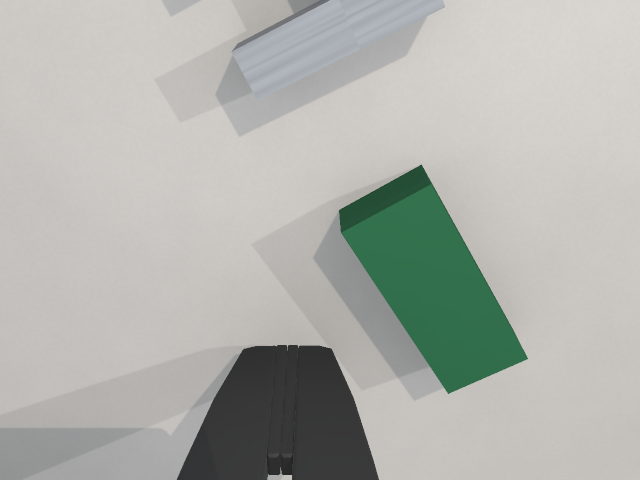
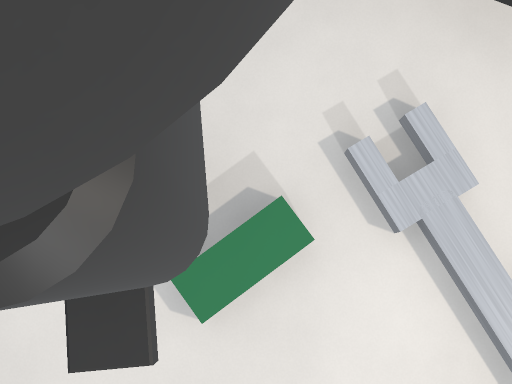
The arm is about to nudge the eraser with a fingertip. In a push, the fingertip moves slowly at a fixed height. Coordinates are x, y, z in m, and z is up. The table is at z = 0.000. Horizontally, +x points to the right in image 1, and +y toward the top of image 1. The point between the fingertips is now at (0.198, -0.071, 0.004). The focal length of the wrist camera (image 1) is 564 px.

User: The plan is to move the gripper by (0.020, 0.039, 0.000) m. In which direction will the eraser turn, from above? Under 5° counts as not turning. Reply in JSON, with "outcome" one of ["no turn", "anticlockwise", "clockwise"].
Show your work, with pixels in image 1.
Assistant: The push goes from (288, 353) to (377, 208).
In image 1, it goes mostly up.
The center of mass is at (435, 286). Projected to the push's height, it's at (434, 282).
The push's line passes left of the center of mass.
Pushing up, left of the center of mass, turns it clockwise.
Answer: {"outcome": "clockwise"}

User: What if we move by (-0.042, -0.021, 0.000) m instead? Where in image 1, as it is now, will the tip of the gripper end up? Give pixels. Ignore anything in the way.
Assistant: (128, 416)

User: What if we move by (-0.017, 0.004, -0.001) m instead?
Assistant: (216, 338)
